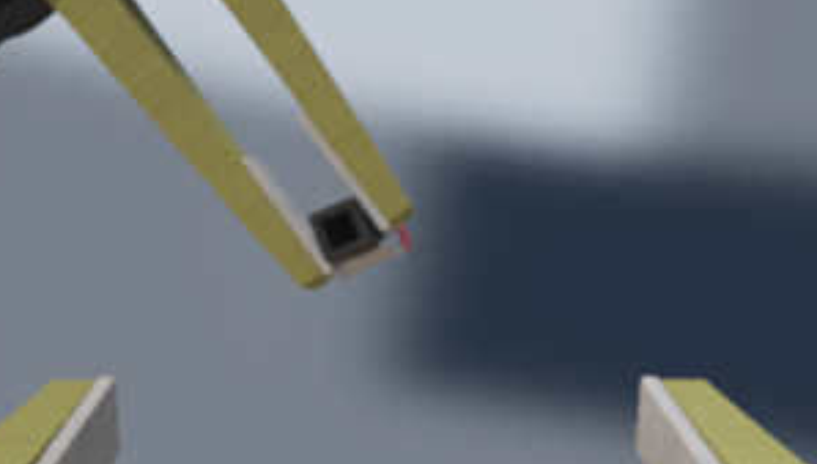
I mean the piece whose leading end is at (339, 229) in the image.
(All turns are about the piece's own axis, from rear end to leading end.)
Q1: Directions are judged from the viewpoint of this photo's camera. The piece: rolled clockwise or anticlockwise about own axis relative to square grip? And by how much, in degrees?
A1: Clockwise, 14.5°
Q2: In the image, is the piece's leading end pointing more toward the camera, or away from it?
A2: Toward
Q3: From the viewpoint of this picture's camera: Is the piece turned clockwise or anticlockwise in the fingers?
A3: Clockwise
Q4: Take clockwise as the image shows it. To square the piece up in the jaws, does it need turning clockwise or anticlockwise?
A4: Anticlockwise
